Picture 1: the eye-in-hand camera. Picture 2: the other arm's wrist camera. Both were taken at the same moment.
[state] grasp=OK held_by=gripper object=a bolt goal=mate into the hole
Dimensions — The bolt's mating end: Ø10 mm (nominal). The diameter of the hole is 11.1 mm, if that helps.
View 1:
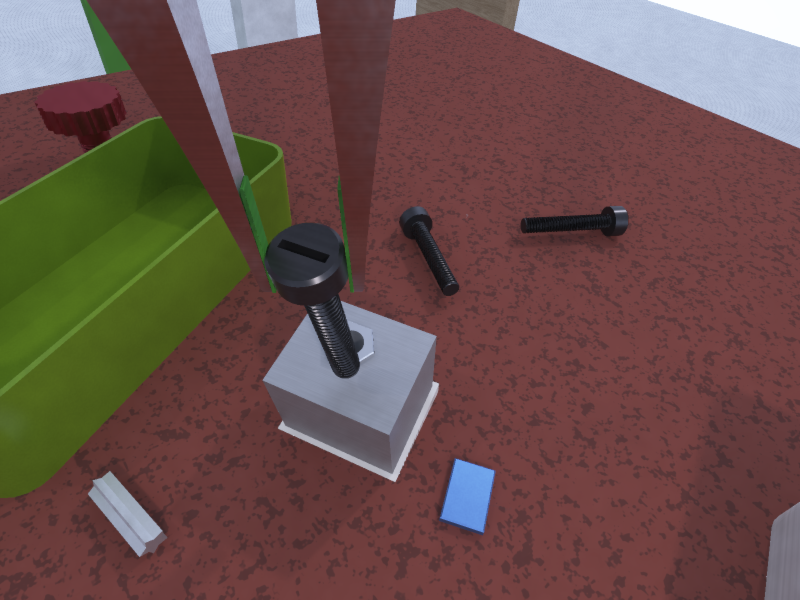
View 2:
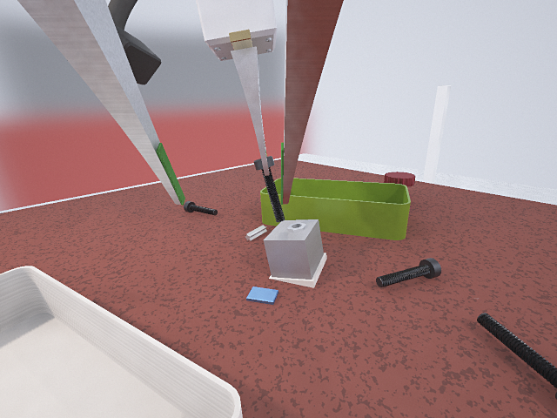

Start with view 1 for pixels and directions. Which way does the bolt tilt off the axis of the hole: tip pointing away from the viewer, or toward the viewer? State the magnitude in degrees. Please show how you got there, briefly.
Tip at [346, 366]
50 mm back along its center line: [316, 287]
If it were straight, that would be at [327, 274]
The difference has a component of 10.1 px toward the viewer
At about 2.95 px/mm, that's 10.1 / 2.95 = 3.4 mm
Its rear end leans asin(3.4 / 50) = 4° that way, so its tip points away from the viewer
Final answer: away, 4 degrees

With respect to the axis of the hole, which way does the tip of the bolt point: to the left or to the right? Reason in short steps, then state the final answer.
Tip at [346, 366]
50 mm back along its center line: [316, 287]
If it were straight, that would be at [327, 274]
The difference has a component of 12.8 px to the left
At about 3.85 px/mm, that's 12.8 / 3.85 = 3.3 mm
Its rear end leans asin(3.3 / 50) = 4° that way, so its tip points to the right
Final answer: right

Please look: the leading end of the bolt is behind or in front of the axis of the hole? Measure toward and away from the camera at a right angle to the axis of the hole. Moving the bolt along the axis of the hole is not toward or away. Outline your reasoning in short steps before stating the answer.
View 1: tip at [346, 366], hole at [349, 342]
View 2: tip at [280, 220], hole at [296, 225]
Let g be the gap along the axis, d the offset away from view 1's camera, and s the offset to the right in view 1
s ≈ -2.7 mm
In view 1 it looks -7.7 mm out along the axis: 0.53 g + 0.85 d + 0.01 s = -7.7
In view 2 it looks 8.1 mm out along the axis: 0.93 g + 0.09 d - 0.35 s = 8.1
Solving: g = 9.1 mm, d = -14.7 mm
Final answer: in front

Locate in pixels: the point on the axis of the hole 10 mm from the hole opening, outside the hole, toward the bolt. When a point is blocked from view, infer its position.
[346, 328]

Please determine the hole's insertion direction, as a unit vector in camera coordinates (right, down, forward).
[0.01, 0.59, 0.81]

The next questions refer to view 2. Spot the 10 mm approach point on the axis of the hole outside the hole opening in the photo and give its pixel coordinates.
[294, 216]

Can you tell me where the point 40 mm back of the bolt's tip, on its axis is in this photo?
[270, 183]

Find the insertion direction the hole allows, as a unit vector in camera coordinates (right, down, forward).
[0.19, 0.94, 0.29]

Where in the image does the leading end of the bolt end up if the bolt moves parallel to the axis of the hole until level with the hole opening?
[282, 228]

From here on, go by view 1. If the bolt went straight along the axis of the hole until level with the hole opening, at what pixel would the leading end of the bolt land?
[348, 378]

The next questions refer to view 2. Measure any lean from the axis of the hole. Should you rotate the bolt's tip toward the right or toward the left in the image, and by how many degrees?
Toward the left, 5°

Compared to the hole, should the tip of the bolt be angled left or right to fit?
Left.
